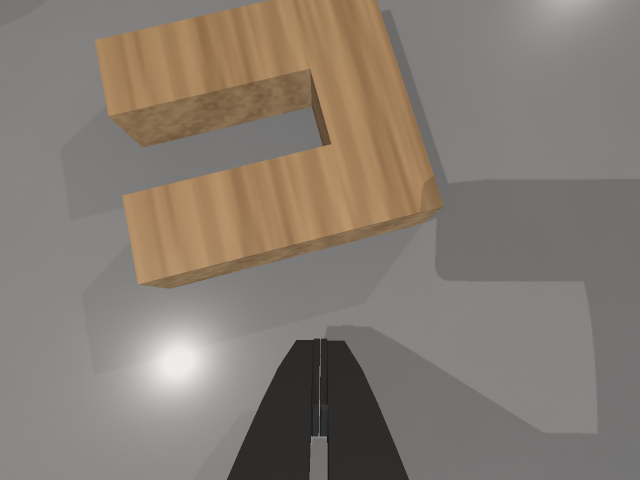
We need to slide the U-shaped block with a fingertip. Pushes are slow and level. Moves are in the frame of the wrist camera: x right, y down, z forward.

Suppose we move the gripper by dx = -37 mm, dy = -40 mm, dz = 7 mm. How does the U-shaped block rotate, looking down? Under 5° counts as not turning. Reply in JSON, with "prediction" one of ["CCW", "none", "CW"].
{"prediction": "CW"}
